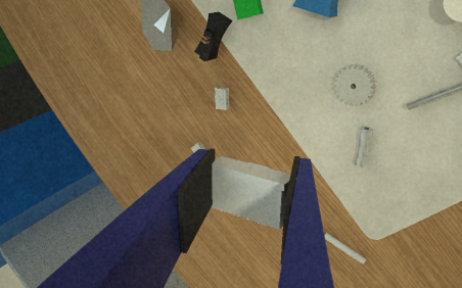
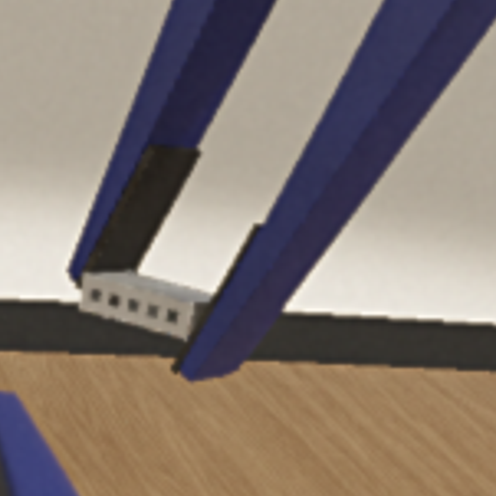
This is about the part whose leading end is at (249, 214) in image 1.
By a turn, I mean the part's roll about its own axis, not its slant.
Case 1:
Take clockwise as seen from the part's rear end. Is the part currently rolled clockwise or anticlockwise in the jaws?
clockwise

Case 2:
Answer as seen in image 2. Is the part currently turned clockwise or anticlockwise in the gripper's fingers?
anticlockwise

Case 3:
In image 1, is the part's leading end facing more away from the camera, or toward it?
away
